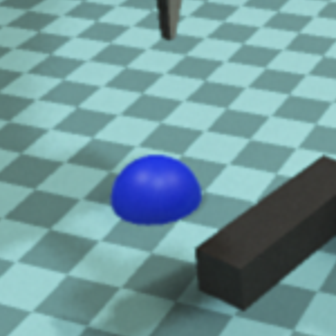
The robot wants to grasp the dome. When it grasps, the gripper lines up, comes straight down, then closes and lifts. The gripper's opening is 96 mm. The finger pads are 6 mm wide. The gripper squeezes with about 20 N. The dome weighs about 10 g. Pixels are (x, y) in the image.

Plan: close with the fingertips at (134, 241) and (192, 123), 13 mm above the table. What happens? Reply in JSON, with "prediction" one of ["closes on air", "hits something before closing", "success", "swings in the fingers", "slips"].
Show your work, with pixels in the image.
Way in: clear.
The fingers overlap it by 7 mm from their tips.
They meet a corner or a slope.
That's too steep for friction to hold.
Answer: {"prediction": "slips"}
